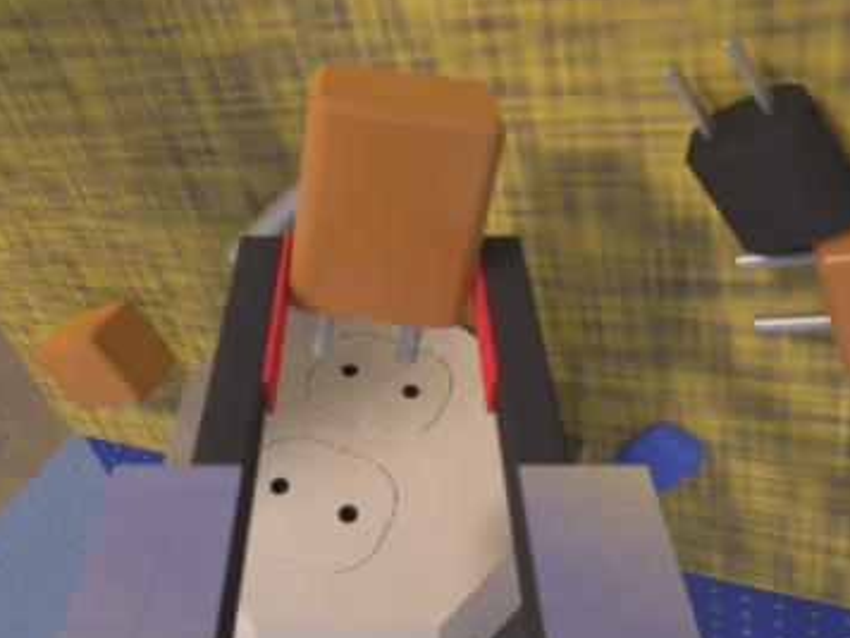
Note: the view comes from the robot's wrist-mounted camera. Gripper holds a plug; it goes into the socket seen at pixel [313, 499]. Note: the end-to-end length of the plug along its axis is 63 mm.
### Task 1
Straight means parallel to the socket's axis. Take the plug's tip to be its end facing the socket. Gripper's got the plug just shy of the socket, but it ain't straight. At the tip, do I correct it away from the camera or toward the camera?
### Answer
Away

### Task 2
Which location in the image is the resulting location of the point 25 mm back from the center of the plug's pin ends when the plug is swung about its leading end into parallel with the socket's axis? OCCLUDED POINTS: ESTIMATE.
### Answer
(361, 273)

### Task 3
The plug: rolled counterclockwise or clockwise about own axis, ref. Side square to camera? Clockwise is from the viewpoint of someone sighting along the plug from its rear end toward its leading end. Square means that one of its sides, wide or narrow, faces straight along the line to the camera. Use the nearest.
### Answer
counterclockwise

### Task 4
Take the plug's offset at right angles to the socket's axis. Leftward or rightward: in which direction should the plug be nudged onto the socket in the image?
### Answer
Leftward

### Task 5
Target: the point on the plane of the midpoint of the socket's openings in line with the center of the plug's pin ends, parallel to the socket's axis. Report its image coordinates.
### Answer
(366, 469)

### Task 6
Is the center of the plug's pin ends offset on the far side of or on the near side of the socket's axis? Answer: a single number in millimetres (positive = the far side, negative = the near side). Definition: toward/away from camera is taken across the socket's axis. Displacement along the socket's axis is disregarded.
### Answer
7.3

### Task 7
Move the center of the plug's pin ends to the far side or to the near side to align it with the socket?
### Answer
near side

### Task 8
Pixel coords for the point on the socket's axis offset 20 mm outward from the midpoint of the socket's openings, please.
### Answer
(308, 450)

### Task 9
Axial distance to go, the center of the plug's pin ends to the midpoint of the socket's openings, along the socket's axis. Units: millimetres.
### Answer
42.3 mm

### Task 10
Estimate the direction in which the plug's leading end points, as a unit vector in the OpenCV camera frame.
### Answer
[-0.14, 0.88, 0.44]

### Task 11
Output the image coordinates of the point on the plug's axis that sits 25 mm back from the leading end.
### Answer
(379, 260)

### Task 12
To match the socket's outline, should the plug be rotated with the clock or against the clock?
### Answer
with

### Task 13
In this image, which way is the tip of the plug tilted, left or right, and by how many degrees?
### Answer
Left, 9 degrees

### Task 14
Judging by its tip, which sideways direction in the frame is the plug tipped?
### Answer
Left

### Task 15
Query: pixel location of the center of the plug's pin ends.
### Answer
(363, 356)
